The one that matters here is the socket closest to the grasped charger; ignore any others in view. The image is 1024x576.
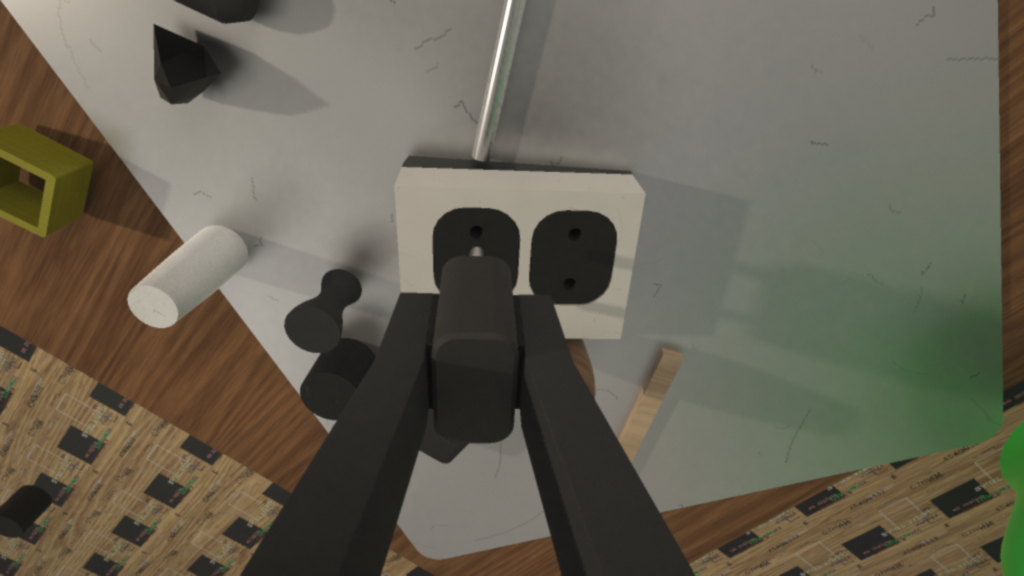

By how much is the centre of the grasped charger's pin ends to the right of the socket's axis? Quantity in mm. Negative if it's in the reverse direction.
0.2
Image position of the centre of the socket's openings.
[476, 258]
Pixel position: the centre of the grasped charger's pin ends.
[476, 279]
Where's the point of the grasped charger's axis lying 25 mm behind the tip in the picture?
[475, 323]
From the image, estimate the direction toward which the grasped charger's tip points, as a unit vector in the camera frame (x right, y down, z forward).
[-0.06, -0.50, 0.86]
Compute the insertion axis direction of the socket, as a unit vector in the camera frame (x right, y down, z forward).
[-0.05, -0.50, 0.86]
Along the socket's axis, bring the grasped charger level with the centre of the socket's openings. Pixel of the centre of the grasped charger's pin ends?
[476, 258]
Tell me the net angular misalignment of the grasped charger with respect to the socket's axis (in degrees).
0
